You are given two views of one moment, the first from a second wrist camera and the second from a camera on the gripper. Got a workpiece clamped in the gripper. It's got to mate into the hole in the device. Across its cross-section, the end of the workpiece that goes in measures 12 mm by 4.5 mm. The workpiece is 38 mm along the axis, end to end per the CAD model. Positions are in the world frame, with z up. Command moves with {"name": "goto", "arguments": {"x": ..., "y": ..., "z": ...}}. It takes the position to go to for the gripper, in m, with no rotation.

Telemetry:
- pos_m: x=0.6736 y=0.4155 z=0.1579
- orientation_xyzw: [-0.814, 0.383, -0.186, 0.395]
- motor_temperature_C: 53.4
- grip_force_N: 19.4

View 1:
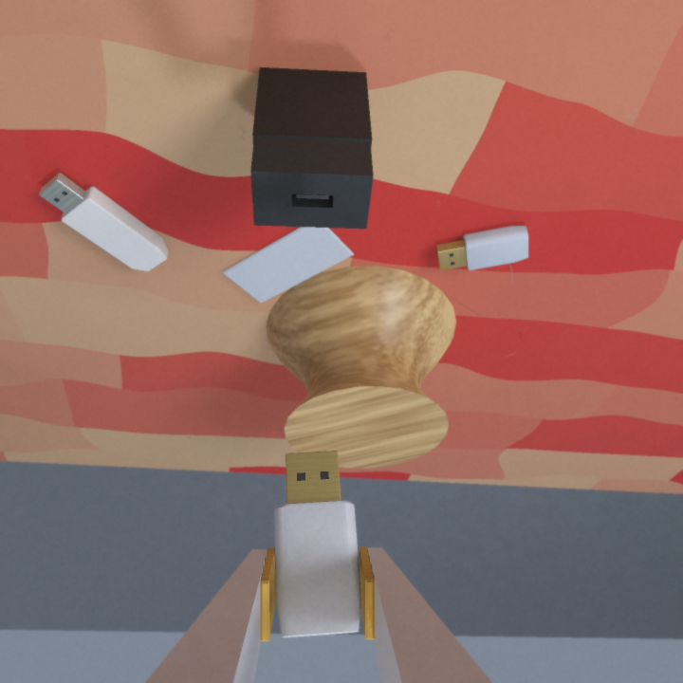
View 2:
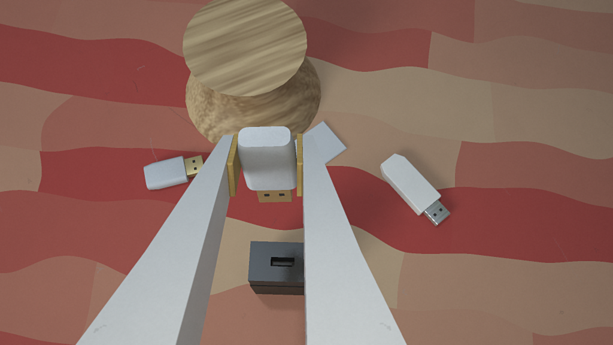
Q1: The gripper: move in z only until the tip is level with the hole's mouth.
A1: {"name": "goto", "arguments": {"x": 0.6736, "y": 0.4155, "z": 0.0798}}
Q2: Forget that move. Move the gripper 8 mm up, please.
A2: {"name": "goto", "arguments": {"x": 0.6736, "y": 0.4155, "z": 0.1659}}
